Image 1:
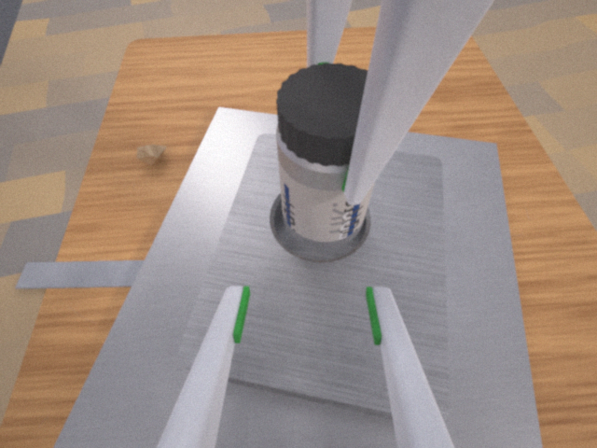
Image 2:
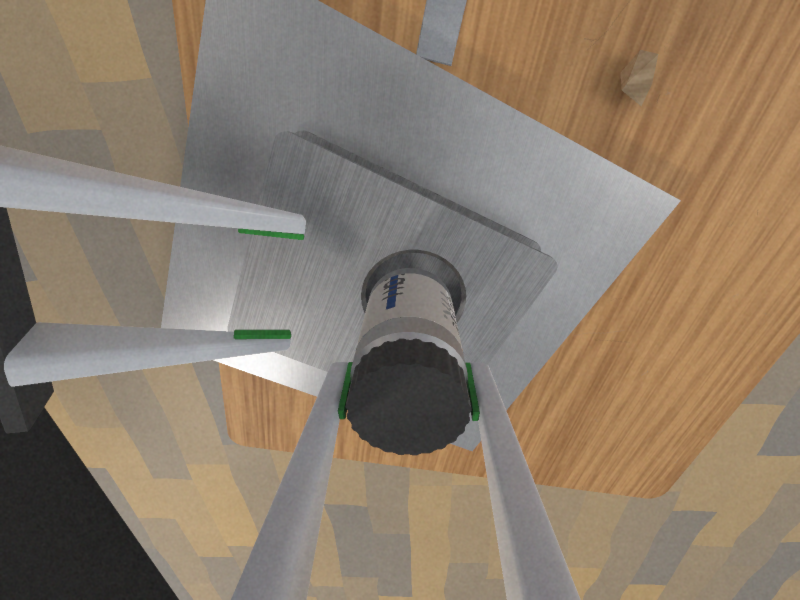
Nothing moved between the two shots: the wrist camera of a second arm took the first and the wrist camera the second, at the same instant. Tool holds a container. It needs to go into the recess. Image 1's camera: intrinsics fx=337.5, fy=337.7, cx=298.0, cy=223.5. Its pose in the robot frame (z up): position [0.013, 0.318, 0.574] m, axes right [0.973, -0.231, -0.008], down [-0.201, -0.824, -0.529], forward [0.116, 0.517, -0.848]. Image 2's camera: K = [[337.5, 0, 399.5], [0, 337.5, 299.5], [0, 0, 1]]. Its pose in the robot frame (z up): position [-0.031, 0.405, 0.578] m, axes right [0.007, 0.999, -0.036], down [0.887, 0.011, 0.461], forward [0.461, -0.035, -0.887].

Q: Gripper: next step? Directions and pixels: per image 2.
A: It's lined up and straight, so slide it straight in.
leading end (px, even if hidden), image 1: (322, 215)
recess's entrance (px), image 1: (320, 216)
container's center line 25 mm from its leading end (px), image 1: (326, 182)
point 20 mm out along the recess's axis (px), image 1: (322, 192)
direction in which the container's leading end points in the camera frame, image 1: [0.01, 0.53, 0.85]
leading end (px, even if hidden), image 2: (410, 304)
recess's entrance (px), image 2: (413, 299)
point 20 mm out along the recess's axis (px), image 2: (413, 321)
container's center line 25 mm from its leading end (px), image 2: (409, 333)
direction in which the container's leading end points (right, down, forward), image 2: [0.04, -0.46, 0.89]
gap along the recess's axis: 3.2 mm
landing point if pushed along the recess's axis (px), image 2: (410, 301)
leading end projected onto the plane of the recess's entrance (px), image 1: (322, 218)
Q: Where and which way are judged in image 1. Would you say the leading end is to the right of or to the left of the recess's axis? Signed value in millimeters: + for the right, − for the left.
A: +1.3
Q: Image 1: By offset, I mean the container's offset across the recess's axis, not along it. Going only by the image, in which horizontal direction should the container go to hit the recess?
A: Leftward
